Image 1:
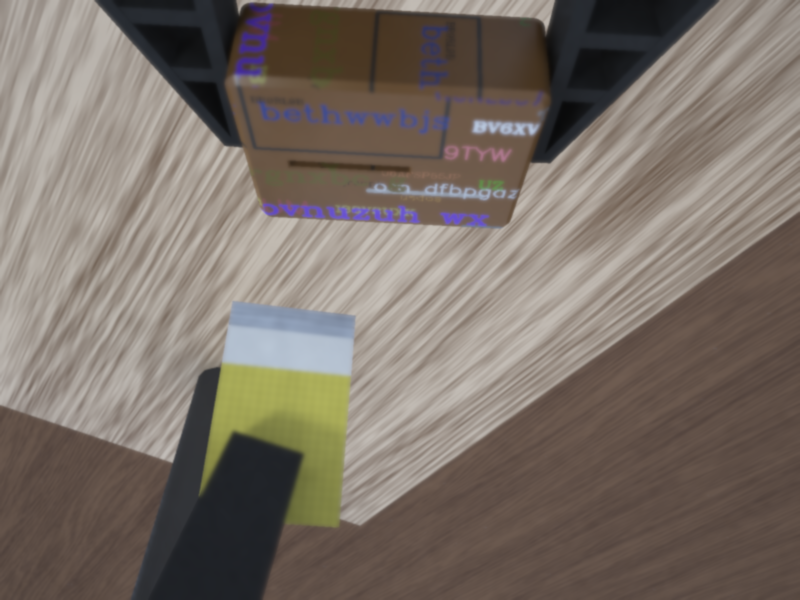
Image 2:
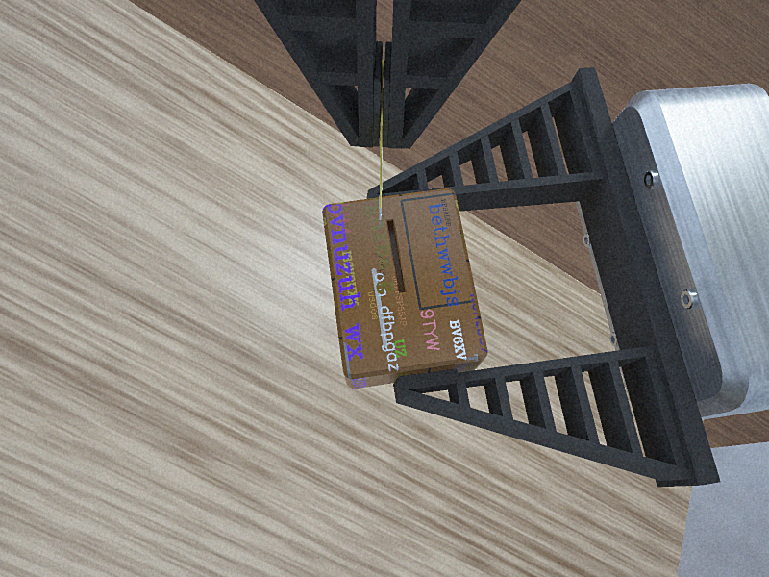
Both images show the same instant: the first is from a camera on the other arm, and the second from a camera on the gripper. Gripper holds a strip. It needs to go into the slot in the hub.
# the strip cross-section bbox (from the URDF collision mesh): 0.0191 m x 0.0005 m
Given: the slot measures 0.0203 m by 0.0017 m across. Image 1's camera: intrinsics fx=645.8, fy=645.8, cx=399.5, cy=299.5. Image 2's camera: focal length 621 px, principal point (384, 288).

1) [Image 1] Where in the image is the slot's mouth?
(349, 167)

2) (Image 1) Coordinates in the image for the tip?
(294, 309)

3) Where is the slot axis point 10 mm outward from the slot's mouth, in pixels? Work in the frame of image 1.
(345, 217)

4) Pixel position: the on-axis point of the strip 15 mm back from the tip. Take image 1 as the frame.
(283, 401)

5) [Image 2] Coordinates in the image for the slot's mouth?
(396, 255)

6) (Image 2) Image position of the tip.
(380, 188)

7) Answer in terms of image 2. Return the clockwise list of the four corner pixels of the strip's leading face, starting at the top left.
(380, 152), (382, 152), (381, 226), (379, 226)

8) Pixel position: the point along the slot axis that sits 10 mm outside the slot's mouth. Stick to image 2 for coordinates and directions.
(397, 240)

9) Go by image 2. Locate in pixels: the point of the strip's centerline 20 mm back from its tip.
(381, 141)

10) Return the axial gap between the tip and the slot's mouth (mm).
25.5

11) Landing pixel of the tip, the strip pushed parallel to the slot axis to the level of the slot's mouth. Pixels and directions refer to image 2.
(380, 233)

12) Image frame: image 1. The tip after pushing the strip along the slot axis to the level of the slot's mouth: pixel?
(311, 176)

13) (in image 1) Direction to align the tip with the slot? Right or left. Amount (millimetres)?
6.3 mm right

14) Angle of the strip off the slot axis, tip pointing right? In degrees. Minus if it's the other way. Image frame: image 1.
0.0

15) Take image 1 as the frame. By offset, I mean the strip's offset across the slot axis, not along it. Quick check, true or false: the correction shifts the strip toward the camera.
True

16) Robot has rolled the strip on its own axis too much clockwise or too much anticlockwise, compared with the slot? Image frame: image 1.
clockwise

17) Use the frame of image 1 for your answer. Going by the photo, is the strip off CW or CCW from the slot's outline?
It's off 9.5° CW.
